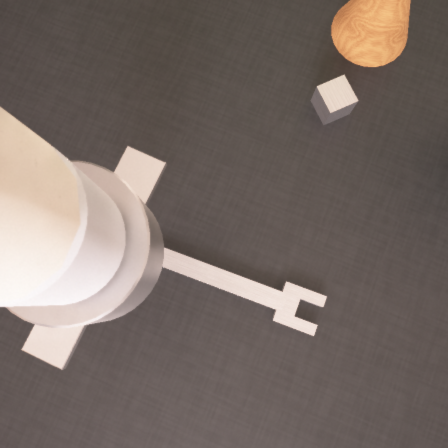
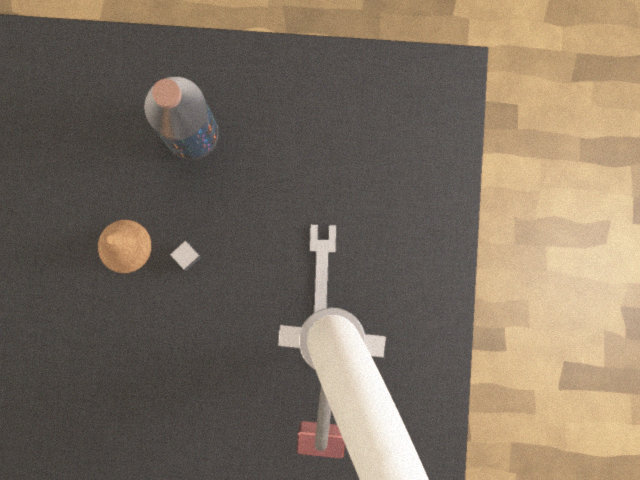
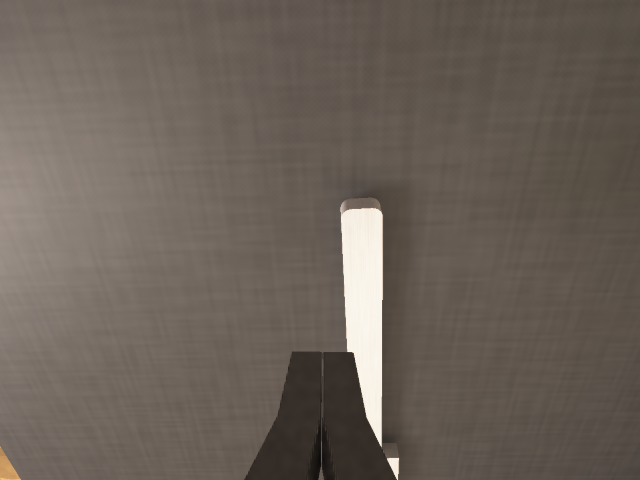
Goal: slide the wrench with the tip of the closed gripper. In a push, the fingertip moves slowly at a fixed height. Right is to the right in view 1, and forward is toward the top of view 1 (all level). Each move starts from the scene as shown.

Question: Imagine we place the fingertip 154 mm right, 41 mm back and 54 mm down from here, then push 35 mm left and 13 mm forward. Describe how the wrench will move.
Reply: It slides along with almost no turn.

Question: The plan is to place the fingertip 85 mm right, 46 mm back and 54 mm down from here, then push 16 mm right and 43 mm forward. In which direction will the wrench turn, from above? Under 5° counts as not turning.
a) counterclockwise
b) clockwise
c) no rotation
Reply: a

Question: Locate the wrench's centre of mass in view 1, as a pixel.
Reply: (224, 280)
